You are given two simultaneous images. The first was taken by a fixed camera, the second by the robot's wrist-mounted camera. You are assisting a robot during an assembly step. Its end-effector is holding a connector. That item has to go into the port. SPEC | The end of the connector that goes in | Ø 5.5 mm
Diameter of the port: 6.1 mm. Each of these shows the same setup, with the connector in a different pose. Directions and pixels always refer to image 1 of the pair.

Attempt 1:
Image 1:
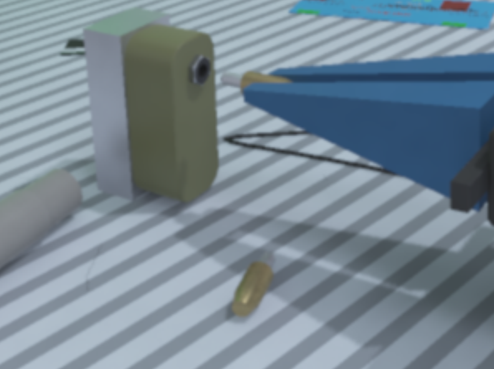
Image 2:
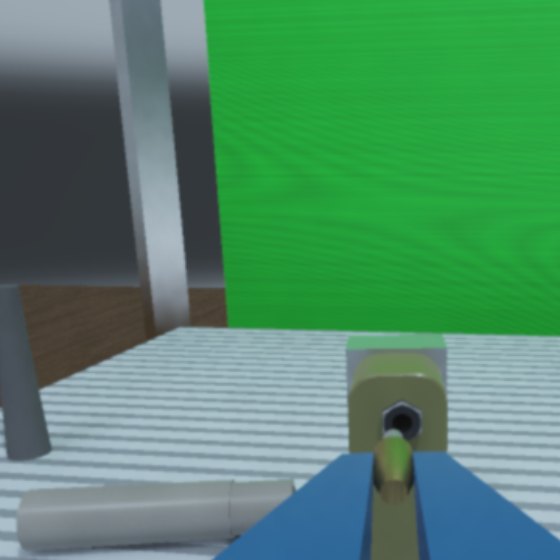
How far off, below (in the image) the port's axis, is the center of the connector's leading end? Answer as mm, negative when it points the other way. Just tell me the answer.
1.0

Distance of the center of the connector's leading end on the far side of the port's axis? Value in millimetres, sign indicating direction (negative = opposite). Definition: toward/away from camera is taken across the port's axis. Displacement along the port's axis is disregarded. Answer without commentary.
-2.5

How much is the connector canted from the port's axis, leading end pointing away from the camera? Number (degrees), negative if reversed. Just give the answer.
0

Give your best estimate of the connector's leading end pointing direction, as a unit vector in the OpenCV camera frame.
[-0.83, -0.17, 0.54]

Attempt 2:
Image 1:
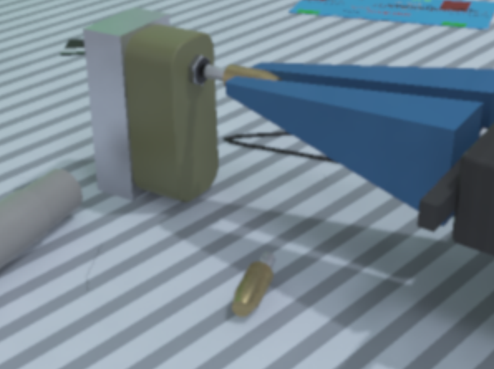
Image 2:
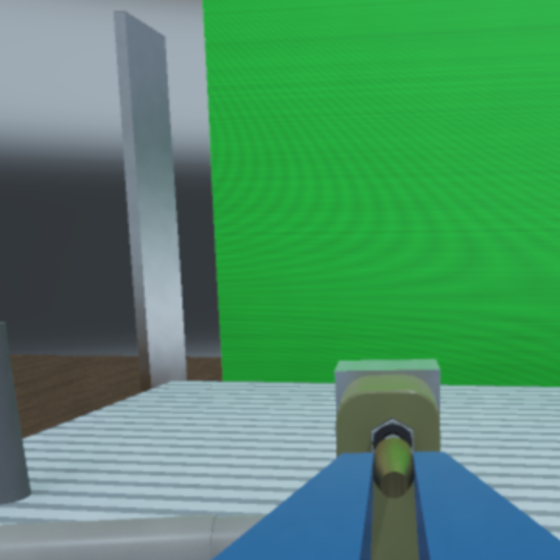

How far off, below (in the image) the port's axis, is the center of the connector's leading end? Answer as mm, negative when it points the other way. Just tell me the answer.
-0.2

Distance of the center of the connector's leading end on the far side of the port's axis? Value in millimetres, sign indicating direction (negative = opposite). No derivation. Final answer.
-0.1

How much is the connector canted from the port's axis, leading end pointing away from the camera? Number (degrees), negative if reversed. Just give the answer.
0

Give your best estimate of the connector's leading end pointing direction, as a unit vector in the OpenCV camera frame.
[-0.83, -0.16, 0.54]

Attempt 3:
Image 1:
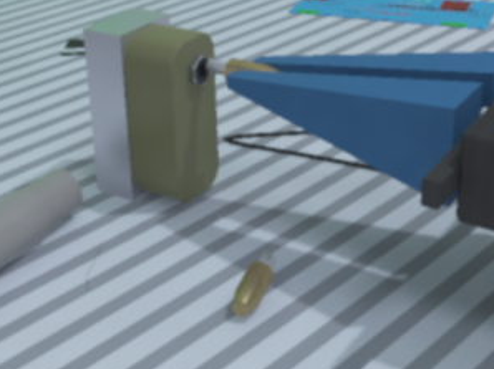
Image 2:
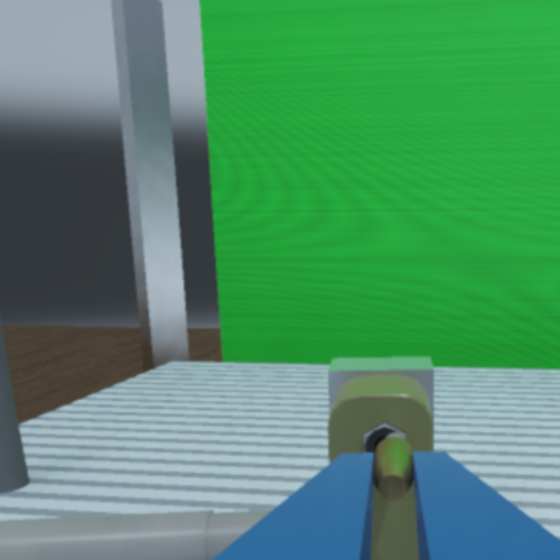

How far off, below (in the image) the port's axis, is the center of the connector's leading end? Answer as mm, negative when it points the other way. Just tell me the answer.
-2.8

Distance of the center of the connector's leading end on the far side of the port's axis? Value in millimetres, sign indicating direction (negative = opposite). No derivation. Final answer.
1.6

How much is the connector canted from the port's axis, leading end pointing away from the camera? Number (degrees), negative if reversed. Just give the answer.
1

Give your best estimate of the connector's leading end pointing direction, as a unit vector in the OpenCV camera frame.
[-0.81, -0.17, 0.56]

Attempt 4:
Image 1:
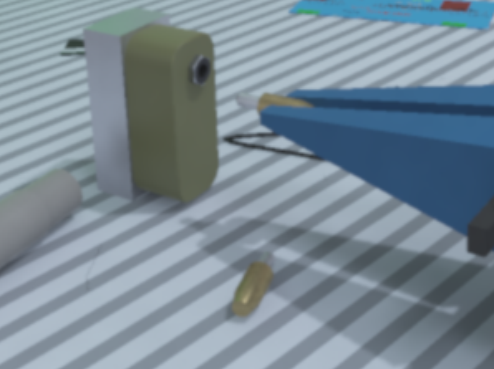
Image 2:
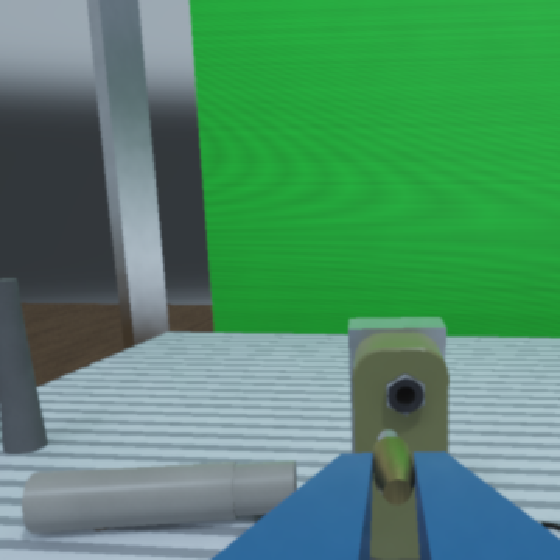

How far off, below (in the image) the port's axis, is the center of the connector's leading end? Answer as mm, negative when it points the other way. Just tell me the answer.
7.8

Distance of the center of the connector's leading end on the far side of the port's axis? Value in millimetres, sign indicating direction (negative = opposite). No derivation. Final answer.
-3.0

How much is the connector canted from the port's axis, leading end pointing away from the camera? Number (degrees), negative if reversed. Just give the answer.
-2

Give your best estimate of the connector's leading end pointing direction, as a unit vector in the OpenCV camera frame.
[-0.85, -0.18, 0.50]

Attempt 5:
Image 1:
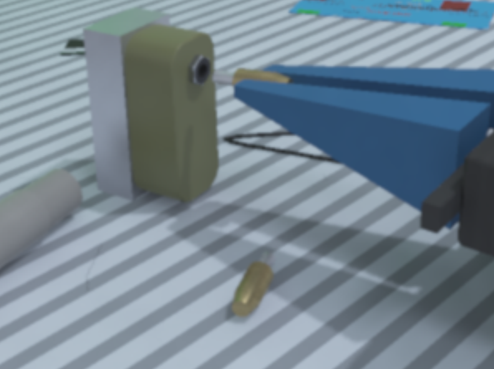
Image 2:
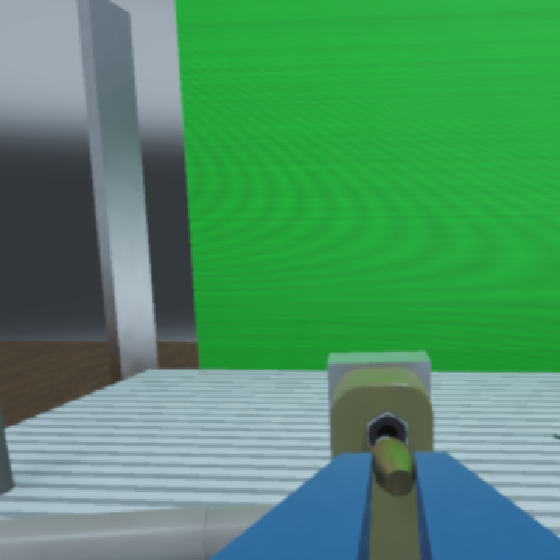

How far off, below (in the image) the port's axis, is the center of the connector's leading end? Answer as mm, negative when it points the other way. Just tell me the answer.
1.3

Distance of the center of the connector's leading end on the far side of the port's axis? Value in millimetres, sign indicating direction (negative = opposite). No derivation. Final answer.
-0.5

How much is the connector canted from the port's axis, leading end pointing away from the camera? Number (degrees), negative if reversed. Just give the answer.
-2

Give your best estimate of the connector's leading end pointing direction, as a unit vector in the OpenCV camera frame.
[-0.86, -0.11, 0.51]
